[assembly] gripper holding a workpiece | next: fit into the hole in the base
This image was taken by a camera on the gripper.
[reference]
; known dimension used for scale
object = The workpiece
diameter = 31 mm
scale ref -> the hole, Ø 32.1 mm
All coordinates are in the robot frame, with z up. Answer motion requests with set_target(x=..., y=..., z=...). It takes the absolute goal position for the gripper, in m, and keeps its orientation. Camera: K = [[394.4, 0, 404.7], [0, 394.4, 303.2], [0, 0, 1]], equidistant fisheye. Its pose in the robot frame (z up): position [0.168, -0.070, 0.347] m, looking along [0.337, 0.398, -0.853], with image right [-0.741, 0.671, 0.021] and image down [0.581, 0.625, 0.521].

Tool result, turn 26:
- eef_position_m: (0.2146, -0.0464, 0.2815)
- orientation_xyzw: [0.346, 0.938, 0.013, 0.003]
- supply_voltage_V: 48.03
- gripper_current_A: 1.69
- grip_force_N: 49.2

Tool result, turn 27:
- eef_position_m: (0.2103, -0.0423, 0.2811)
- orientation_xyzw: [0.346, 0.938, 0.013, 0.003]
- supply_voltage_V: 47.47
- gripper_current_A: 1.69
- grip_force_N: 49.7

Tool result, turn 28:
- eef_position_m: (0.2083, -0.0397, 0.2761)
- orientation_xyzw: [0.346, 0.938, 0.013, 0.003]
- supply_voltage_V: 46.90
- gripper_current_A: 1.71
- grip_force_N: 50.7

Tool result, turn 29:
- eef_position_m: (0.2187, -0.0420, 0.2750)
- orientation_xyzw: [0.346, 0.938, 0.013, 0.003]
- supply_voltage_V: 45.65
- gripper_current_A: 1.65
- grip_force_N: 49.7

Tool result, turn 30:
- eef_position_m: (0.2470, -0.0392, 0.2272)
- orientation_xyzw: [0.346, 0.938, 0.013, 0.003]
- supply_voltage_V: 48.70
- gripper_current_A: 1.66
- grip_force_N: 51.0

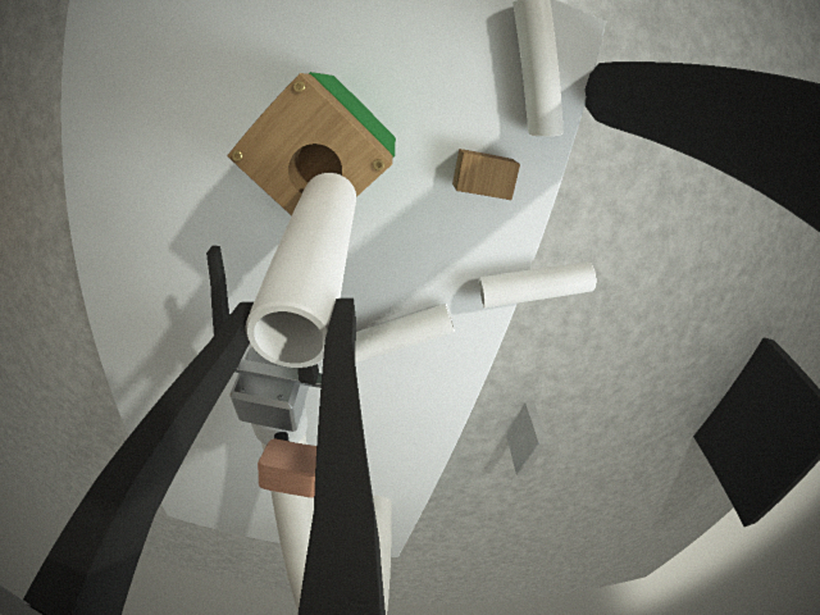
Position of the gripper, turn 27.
(0.2103, -0.0423, 0.2811)
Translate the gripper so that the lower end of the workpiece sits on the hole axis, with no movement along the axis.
set_target(x=0.2422, y=-0.0565, z=0.2272)
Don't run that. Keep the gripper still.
set_target(x=0.2470, y=-0.0392, z=0.2272)
